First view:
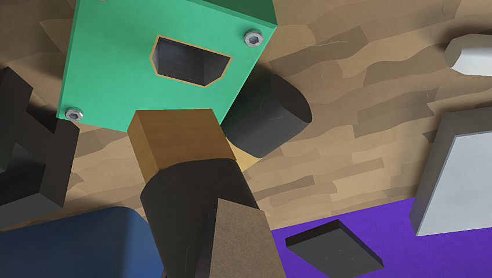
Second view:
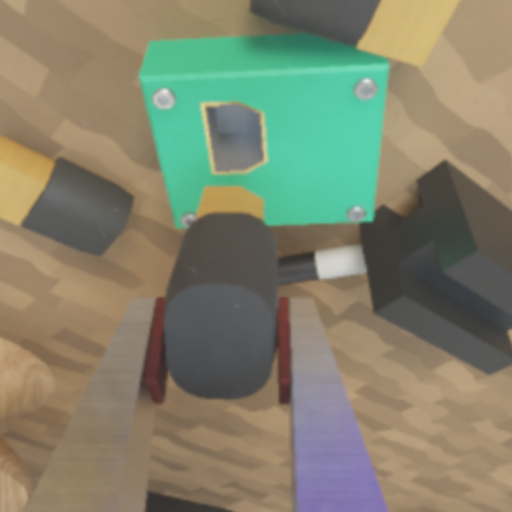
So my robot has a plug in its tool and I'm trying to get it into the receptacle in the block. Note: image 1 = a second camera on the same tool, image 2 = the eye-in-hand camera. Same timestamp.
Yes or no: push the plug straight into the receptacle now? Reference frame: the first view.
No. Tilt the plug's rear end 20.4 degrees left and 7.2 degrees toward the camera, pivoting on its leading end. Roll it 3.3 degrees counterclockwise, as seen from its rear end. Move the plug 5.7 mm right and 1.3 mm away from the camera. Then slide it straight in.
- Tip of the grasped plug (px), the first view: [166, 125]
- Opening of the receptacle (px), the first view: [188, 64]
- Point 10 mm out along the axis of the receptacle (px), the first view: [188, 86]
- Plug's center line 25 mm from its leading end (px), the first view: [200, 206]
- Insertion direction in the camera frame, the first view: [-0.08, -0.76, 0.64]
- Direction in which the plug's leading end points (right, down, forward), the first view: [-0.40, -0.79, 0.46]
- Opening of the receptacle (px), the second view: [236, 139]
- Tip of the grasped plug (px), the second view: [235, 228]
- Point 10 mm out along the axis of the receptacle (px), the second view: [234, 163]
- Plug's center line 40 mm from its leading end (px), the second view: [221, 330]
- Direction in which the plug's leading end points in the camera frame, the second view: [0.01, -0.36, 0.93]
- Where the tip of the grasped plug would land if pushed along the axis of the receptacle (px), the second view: [239, 156]
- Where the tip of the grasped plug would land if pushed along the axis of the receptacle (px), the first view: [169, 59]
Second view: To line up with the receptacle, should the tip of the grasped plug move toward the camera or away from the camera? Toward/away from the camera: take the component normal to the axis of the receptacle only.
Toward
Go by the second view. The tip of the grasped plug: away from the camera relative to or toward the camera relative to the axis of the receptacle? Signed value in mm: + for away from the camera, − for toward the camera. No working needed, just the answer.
+5.8
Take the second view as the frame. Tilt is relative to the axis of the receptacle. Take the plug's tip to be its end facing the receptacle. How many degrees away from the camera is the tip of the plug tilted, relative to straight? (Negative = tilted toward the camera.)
21.5°
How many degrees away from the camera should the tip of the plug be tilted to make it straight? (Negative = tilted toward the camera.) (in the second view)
-21.5°
